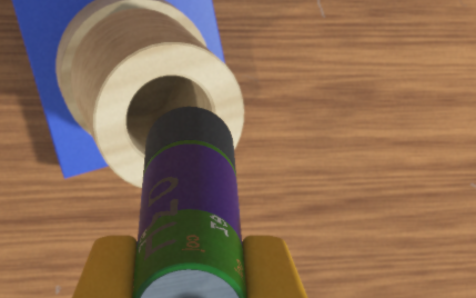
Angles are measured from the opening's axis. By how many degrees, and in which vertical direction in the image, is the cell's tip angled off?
6.4° up
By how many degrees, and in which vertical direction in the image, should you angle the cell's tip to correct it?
6.4° down
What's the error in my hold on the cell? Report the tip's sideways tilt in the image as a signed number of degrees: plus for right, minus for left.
12.8°
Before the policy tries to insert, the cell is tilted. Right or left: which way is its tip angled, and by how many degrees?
Right, 12.8 degrees
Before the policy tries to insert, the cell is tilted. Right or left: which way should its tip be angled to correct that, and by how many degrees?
Left, 12.8 degrees
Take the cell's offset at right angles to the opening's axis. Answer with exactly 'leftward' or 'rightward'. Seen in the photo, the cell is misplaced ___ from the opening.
leftward
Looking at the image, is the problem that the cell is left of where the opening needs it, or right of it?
It's left of it.
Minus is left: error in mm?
-3.7 mm
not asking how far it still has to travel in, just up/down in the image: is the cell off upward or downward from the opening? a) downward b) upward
b
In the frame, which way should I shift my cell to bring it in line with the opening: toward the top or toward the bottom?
bottom
